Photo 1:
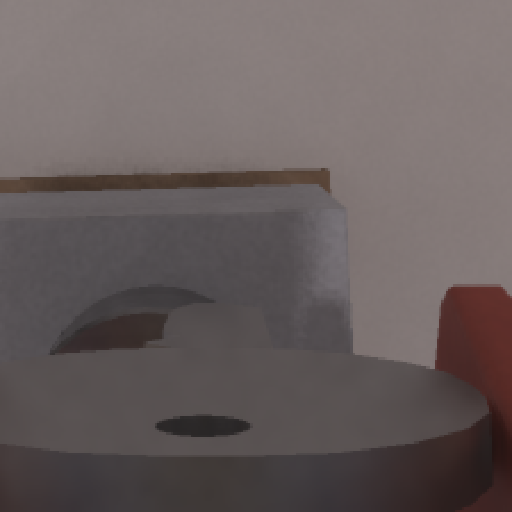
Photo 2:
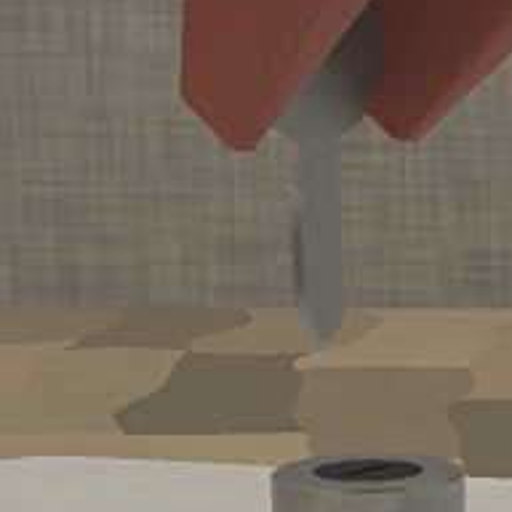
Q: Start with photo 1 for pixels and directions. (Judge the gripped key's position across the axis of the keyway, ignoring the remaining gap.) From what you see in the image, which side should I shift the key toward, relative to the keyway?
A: The left
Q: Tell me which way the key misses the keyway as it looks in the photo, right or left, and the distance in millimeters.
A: Right, 5.5 millimeters
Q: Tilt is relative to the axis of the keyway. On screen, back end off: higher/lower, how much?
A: Higher, 3°
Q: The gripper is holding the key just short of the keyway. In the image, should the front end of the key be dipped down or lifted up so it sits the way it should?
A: up
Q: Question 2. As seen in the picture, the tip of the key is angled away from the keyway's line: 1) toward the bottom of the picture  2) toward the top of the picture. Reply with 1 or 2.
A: 1
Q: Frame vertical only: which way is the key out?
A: Toward the top
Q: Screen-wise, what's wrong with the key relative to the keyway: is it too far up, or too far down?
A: It's too far up on the screen.
